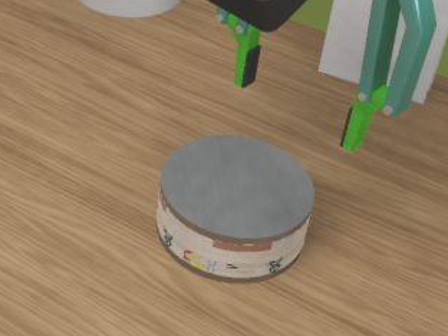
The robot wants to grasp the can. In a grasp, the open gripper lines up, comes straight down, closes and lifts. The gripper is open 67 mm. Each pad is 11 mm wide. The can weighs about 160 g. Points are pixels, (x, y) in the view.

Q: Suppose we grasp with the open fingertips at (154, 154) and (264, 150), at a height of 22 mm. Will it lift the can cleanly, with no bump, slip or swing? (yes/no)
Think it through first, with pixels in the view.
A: Way in: clear.
The fingers overlap it by 13 mm from their tips.
They only catch its edge, so the first finger pushes it aside.
Answer: no
